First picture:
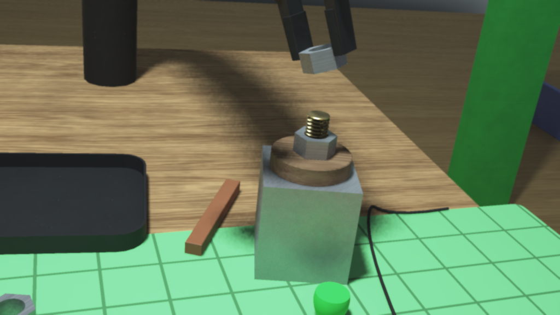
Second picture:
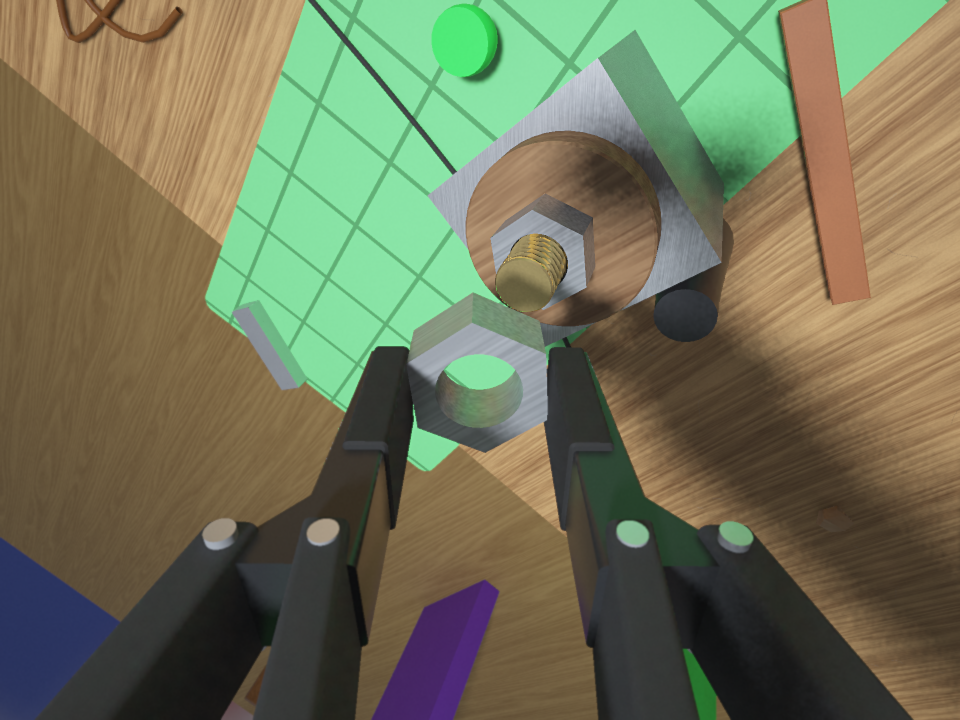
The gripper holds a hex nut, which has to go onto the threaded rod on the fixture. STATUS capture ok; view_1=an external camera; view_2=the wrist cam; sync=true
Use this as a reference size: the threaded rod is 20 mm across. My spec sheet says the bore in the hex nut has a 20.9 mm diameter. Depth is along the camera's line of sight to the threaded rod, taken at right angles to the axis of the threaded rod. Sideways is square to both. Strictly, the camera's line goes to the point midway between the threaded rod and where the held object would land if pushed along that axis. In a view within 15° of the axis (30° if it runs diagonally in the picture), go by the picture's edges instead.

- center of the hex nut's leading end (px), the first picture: (325, 68)
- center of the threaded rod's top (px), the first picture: (318, 114)
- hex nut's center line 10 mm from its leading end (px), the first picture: (322, 56)
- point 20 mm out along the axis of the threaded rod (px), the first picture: (322, 92)
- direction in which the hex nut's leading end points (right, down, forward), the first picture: [0.23, 0.93, 0.29]
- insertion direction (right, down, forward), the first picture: [-0.10, 0.90, 0.43]
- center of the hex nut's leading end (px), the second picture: (479, 356)
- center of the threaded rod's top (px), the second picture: (523, 286)
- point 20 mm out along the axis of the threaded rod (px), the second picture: (503, 317)
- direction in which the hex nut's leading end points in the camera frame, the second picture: [0.00, -0.51, 0.86]
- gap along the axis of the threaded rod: 40.4 mm
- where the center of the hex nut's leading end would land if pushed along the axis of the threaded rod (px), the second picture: (523, 286)
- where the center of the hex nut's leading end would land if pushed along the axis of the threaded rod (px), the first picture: (319, 114)

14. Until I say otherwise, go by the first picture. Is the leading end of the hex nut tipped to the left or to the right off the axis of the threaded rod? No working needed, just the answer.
right

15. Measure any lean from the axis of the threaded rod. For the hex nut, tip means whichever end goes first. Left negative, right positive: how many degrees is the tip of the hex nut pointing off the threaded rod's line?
20°

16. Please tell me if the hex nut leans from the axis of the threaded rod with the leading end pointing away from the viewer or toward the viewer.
toward

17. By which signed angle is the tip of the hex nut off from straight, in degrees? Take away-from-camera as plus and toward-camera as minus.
-6°

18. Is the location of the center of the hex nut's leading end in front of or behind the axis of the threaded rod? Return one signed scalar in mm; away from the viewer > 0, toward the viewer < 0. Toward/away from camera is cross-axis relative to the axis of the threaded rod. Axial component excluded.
0.1

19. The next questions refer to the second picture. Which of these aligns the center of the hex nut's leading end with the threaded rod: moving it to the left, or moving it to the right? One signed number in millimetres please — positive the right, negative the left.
-0.1
